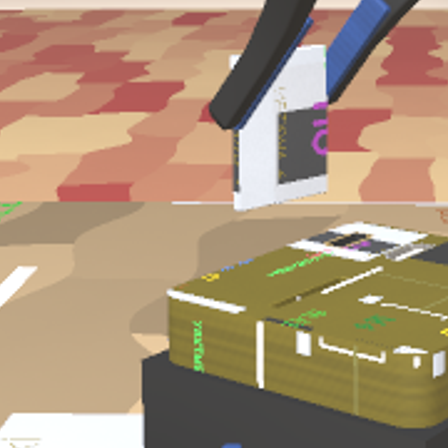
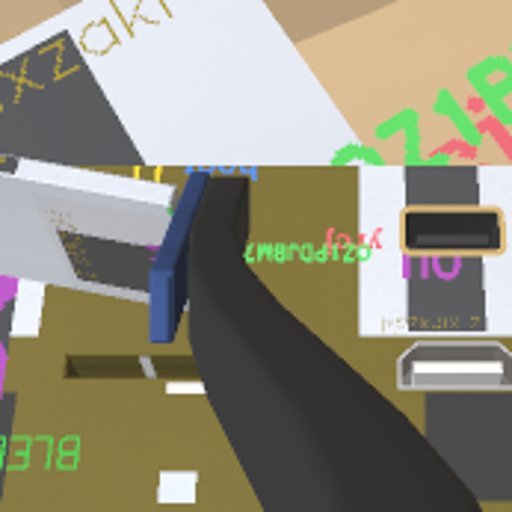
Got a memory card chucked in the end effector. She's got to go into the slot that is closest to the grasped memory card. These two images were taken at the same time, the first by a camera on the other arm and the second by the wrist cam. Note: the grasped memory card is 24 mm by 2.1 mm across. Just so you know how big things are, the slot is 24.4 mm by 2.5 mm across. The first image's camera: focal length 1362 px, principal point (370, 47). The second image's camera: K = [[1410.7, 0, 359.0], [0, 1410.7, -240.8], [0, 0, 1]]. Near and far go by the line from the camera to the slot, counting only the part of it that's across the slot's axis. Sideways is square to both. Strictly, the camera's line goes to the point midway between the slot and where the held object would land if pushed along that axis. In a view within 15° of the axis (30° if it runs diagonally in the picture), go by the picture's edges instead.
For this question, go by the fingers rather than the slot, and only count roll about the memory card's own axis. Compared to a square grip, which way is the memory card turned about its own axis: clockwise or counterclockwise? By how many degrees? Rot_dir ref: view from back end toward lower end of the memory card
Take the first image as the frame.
11 degrees clockwise
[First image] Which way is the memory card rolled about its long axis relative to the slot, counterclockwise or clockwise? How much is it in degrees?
11 degrees clockwise
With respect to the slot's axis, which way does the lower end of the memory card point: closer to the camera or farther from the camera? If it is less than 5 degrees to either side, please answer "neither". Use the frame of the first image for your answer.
neither
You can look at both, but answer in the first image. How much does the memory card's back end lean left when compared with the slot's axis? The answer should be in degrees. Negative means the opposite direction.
0
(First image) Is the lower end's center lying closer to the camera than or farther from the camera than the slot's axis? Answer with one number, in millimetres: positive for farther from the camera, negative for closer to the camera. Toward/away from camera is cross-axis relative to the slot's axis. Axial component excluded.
-2
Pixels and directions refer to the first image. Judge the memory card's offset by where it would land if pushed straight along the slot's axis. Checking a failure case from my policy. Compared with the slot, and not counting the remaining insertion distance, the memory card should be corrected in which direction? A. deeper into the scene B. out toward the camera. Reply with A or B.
A
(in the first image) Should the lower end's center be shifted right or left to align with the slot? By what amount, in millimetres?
6 mm right
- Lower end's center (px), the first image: (281, 200)
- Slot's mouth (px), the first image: (310, 291)
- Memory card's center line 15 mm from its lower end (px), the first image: (280, 130)
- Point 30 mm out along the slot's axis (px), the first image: (308, 153)
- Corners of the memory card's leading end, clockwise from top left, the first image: (233, 210), (321, 190), (327, 192), (240, 212)
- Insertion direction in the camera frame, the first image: [0.01, 0.99, 0.13]
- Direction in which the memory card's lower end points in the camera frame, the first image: [0.01, 0.99, 0.13]
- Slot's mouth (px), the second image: (163, 365)
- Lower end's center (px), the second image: (101, 285)
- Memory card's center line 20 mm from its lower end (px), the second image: (74, 219)
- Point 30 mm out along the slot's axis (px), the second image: (134, 283)
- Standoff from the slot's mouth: 20 mm
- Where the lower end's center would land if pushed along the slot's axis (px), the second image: (124, 340)
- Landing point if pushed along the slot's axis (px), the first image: (283, 295)
